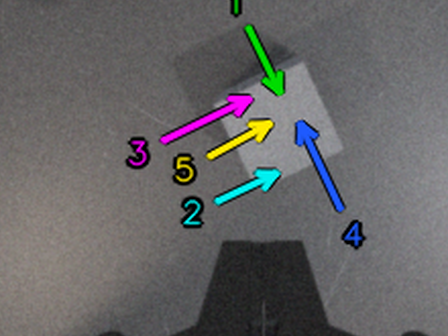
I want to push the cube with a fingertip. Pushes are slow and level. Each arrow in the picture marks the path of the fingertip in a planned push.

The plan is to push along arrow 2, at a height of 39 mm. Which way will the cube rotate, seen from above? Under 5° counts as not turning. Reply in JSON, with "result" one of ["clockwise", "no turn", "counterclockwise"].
{"result": "counterclockwise"}
